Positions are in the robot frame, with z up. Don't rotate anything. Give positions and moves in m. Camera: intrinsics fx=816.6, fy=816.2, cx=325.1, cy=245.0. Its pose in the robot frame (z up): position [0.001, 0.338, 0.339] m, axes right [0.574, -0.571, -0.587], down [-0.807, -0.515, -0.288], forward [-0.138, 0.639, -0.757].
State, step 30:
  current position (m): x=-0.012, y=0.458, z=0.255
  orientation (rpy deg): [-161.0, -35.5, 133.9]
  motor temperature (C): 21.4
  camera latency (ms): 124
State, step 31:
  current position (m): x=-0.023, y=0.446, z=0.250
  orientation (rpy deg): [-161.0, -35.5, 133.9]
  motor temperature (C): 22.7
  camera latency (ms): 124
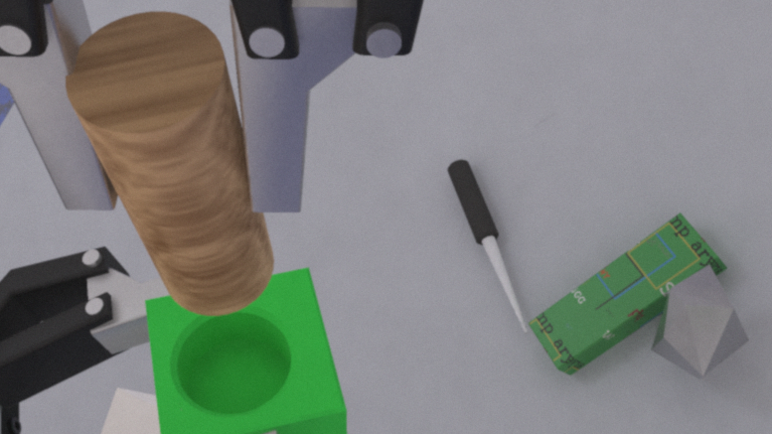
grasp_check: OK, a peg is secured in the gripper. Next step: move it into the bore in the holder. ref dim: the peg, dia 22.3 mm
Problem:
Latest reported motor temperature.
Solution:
22.7 C
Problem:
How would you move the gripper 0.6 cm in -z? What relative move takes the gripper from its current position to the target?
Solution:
x=0.000, y=0.000, z=-0.006
